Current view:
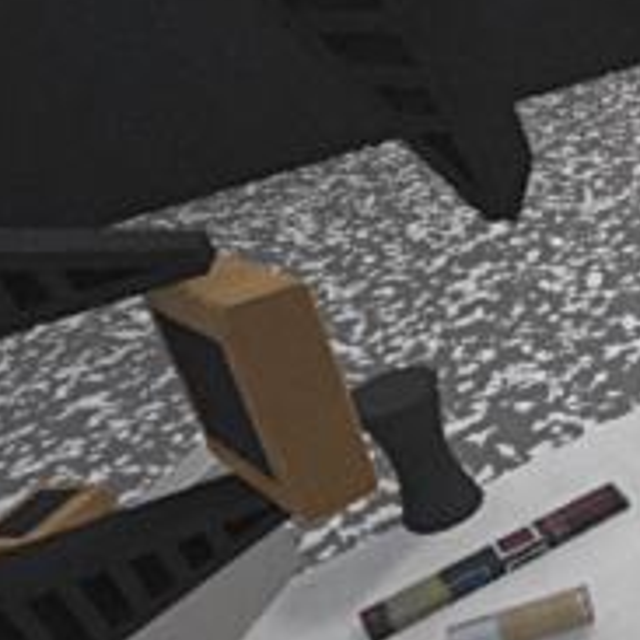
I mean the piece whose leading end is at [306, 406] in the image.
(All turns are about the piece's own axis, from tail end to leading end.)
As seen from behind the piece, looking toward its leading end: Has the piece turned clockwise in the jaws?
No

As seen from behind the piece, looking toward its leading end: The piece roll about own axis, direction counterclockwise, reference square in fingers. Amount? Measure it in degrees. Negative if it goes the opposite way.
+6

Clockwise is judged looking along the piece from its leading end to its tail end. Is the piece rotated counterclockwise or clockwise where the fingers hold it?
Clockwise

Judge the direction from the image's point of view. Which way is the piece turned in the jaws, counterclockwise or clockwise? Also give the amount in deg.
Clockwise, 6°

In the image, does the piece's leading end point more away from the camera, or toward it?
Toward
